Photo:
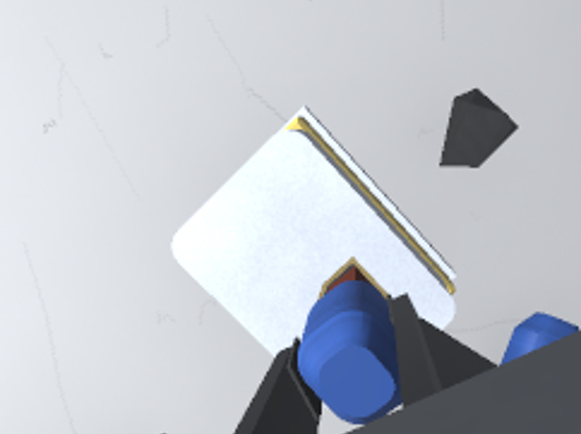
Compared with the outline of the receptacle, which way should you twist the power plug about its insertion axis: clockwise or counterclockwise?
Twist it counterclockwise.

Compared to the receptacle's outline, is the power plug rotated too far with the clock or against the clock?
with
